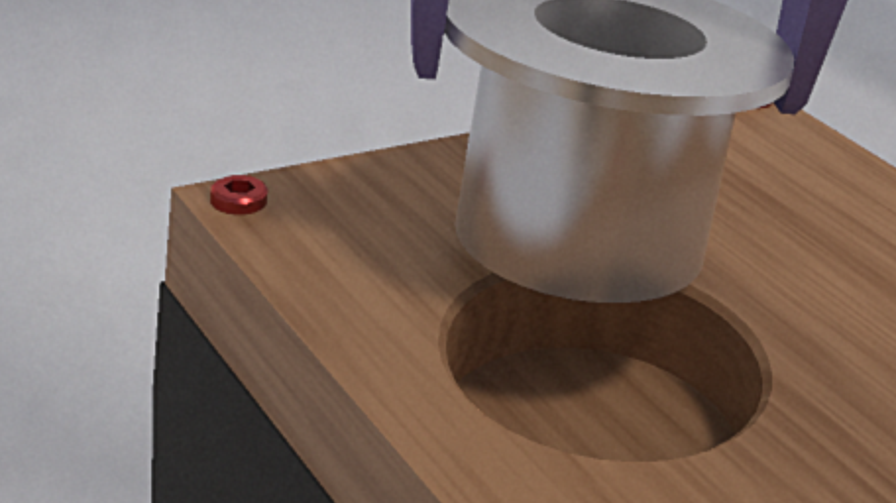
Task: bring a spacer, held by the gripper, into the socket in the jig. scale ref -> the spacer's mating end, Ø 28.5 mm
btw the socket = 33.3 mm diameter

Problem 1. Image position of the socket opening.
(607, 349)
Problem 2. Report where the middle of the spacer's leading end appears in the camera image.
(581, 237)
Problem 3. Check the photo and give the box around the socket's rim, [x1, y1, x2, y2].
[448, 262, 763, 455]
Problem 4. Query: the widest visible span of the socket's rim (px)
320
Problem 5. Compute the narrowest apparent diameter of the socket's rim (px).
185
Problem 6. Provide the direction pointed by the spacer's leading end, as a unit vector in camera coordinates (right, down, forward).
[-0.20, 0.94, 0.28]
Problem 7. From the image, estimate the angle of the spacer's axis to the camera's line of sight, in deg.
63
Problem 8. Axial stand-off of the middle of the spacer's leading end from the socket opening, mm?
3.5 mm
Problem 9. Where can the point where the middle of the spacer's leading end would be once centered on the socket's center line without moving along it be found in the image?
(613, 321)
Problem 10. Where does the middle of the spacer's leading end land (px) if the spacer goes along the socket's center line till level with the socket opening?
(576, 263)
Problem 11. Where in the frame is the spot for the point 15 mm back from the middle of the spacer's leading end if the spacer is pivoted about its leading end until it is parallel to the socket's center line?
(602, 119)
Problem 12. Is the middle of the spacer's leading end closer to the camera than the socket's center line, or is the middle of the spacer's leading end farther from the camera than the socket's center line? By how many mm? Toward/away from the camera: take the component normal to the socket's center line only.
15.6 mm farther
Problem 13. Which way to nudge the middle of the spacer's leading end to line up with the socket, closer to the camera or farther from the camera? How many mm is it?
15.6 mm closer
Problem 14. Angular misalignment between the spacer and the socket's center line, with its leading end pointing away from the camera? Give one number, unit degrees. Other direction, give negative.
-3
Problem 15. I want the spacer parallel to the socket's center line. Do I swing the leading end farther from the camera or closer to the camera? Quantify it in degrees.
3° farther
